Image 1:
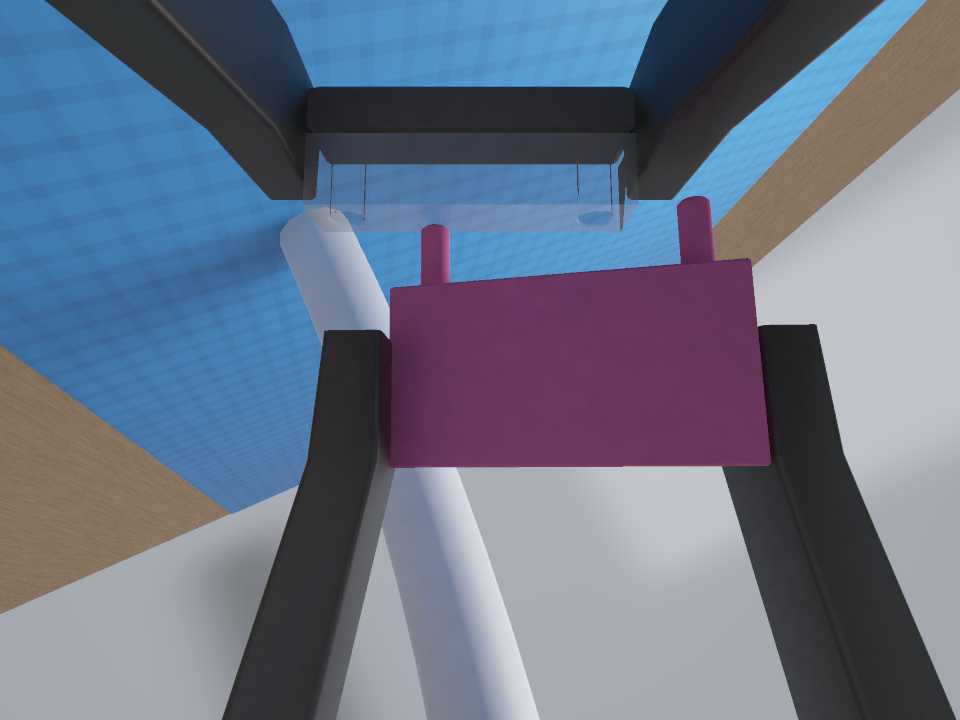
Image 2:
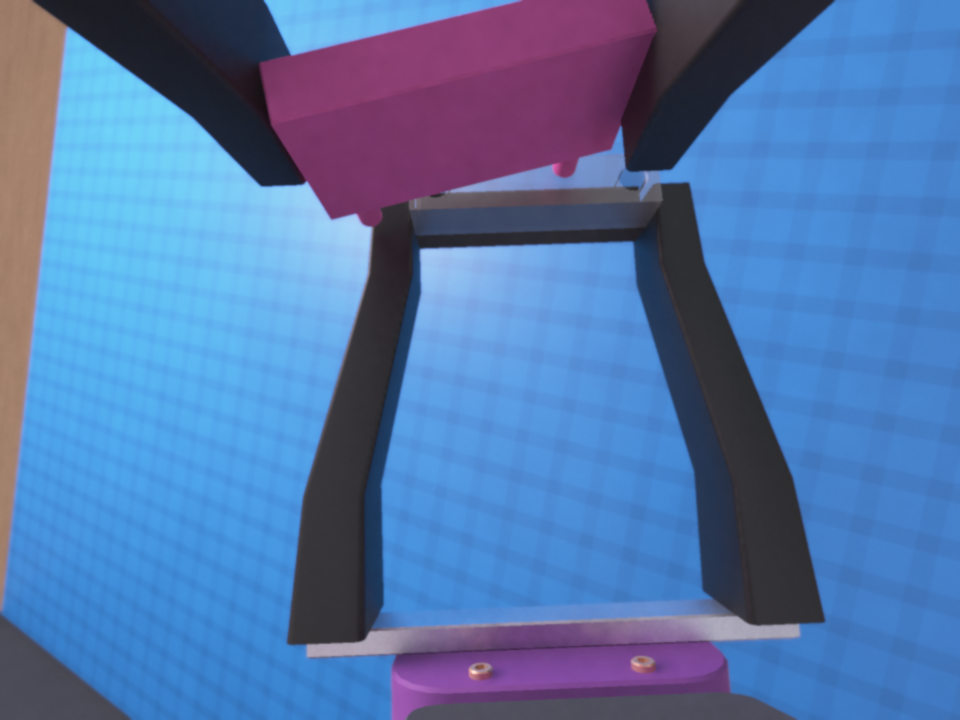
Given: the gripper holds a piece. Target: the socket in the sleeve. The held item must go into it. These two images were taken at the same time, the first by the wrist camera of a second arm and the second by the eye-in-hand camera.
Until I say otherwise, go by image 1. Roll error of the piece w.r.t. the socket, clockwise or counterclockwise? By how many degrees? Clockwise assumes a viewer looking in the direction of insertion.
counterclockwise, 13°

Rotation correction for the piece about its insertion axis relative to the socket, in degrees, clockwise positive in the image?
+13

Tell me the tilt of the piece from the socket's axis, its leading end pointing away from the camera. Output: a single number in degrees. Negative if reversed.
1

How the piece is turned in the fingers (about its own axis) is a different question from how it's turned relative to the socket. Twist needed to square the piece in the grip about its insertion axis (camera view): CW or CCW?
CW

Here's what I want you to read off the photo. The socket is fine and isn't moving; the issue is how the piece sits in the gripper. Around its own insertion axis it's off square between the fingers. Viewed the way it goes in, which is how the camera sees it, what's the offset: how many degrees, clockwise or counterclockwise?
13 degrees counterclockwise

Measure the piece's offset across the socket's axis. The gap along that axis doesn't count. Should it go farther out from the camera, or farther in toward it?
Farther out from the camera, 1.7 mm.

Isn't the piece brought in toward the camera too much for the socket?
Yes
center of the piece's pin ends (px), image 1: (557, 215)
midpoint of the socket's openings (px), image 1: (471, 219)
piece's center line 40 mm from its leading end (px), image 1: (565, 434)
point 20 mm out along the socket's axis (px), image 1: (471, 322)
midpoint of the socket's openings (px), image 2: (534, 180)
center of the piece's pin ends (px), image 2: (468, 192)
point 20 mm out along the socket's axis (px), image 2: (544, 127)
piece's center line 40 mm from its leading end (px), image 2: (460, 70)
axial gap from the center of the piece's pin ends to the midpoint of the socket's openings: 0.5 mm
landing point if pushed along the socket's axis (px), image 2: (468, 193)
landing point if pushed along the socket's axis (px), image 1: (557, 213)
